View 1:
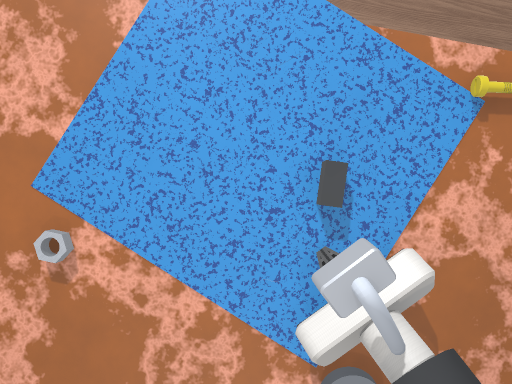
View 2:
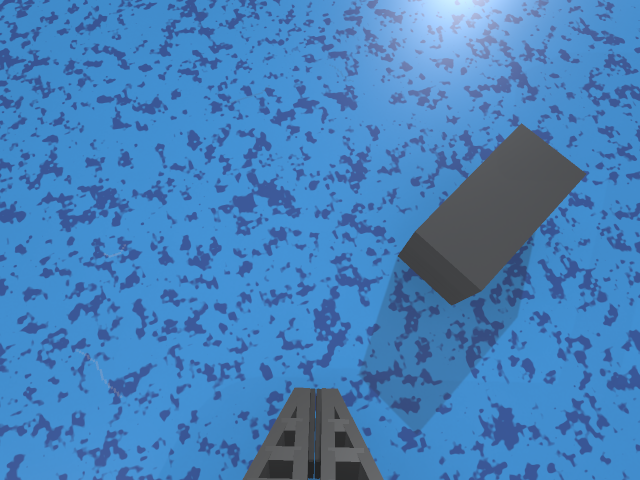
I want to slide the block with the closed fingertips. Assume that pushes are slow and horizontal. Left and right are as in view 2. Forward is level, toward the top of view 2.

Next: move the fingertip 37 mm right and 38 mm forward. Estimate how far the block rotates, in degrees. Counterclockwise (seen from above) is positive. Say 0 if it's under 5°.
0
